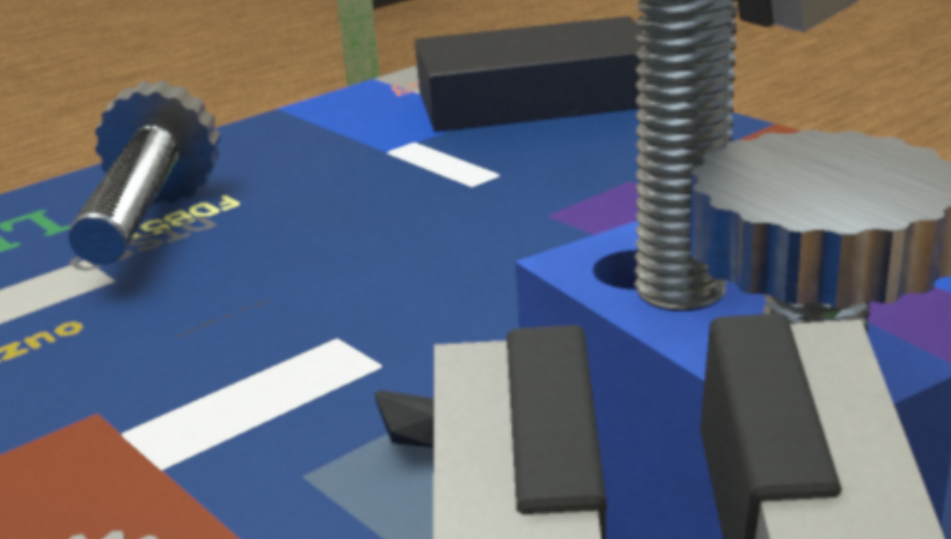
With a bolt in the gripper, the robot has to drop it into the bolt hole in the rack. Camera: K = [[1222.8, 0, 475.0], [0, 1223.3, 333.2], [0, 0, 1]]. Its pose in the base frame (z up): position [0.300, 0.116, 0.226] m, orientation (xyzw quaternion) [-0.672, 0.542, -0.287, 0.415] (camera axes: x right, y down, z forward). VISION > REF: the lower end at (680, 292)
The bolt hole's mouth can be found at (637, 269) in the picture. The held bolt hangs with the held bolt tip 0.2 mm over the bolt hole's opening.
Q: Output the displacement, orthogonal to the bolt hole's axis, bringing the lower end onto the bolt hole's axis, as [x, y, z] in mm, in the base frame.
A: [10.3, 10.9, 0.0]
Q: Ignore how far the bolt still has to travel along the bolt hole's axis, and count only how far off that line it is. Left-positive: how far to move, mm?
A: 9.6 mm
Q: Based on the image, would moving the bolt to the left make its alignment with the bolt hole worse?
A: No
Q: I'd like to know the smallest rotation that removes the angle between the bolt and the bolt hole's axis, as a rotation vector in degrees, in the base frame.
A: [0, 0, 0]
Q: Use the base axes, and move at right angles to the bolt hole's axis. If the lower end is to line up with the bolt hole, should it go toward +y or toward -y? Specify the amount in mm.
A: +y, 10.9 mm
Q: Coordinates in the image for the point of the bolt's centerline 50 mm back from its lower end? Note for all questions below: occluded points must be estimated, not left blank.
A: (685, 68)
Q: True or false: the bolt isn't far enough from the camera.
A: True
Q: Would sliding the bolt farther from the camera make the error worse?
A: No
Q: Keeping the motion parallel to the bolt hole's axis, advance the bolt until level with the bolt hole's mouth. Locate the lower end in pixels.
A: (680, 292)
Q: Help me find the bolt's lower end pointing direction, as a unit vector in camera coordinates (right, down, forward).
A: [0.06, 0.87, 0.49]
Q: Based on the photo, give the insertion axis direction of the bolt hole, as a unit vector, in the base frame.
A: [0.00, 0.00, -1.00]
